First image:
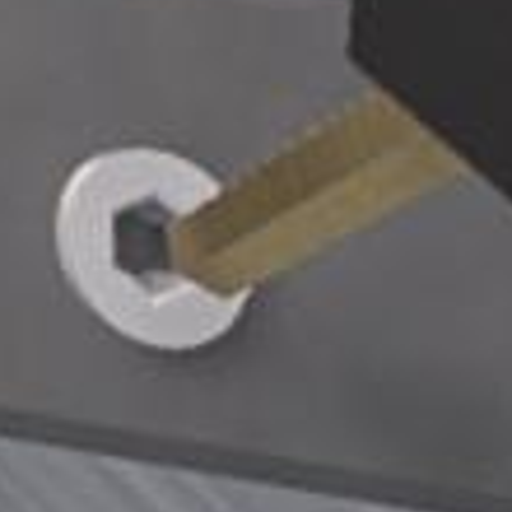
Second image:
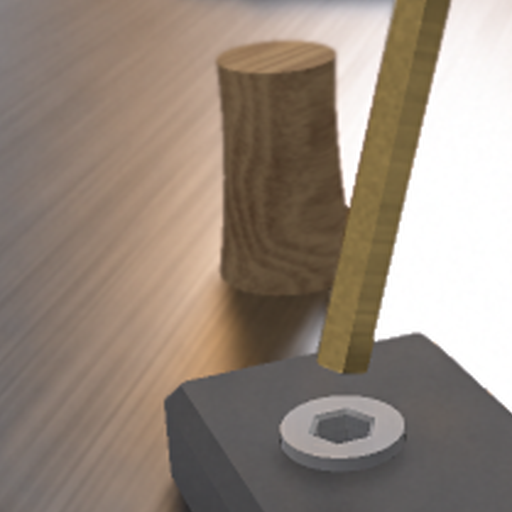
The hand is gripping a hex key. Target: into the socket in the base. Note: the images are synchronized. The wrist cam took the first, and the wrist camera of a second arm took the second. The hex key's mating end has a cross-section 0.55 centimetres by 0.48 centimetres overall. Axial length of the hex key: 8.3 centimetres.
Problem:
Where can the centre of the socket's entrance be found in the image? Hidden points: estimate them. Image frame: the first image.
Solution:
(158, 247)
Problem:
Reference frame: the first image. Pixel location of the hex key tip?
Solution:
(209, 253)
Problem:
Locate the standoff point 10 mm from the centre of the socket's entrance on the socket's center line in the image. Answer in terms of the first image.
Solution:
(240, 261)
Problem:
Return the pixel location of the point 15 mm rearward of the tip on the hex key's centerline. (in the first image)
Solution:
(320, 187)
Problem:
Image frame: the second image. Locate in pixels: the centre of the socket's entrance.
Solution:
(342, 425)
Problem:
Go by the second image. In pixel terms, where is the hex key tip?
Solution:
(340, 365)
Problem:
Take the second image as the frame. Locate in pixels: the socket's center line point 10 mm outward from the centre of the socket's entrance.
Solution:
(338, 331)
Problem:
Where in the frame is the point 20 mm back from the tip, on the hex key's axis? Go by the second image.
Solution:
(386, 161)
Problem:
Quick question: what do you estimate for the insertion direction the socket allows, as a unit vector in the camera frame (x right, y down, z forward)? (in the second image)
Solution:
[0.06, 0.93, 0.36]
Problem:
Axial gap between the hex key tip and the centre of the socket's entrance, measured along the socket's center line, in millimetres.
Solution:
6.4 mm
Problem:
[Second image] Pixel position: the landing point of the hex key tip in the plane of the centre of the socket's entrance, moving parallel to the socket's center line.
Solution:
(343, 425)
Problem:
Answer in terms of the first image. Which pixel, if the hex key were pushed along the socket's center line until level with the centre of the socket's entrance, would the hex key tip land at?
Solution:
(158, 245)
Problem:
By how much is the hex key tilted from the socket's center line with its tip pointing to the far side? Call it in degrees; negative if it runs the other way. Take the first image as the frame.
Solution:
4
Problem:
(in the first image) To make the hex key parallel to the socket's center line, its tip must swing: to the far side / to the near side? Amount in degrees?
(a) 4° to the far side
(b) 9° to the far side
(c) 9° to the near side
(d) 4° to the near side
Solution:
d
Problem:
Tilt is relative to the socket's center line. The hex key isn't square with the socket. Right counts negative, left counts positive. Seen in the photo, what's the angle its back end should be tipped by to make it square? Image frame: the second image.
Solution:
15°
